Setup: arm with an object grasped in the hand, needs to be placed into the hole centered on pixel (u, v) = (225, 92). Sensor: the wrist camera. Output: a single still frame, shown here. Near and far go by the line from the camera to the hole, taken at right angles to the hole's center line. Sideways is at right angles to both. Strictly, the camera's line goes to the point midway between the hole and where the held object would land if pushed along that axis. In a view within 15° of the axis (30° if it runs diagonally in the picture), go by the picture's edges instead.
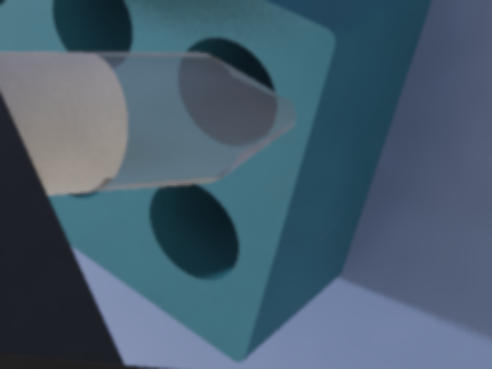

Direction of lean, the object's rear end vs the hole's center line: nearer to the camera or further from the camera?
further

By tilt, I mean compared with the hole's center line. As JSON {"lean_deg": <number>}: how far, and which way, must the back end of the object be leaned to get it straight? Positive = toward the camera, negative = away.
{"lean_deg": 4}

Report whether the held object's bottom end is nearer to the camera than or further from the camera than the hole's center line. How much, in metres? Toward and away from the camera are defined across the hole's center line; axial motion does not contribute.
nearer, 0.015 m

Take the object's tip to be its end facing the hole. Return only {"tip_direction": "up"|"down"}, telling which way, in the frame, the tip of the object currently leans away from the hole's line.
{"tip_direction": "down"}

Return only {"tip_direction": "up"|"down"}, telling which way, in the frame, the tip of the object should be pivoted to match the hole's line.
{"tip_direction": "up"}
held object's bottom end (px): (284,114)
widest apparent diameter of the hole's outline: 117 px
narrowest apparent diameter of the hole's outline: 89 px
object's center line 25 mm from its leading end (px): (185,117)
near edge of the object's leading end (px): (294,108)
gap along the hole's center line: 0.007 m
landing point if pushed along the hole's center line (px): (302,103)
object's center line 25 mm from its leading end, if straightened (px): (212,160)
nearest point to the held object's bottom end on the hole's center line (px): (207,103)
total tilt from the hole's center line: 21 deg
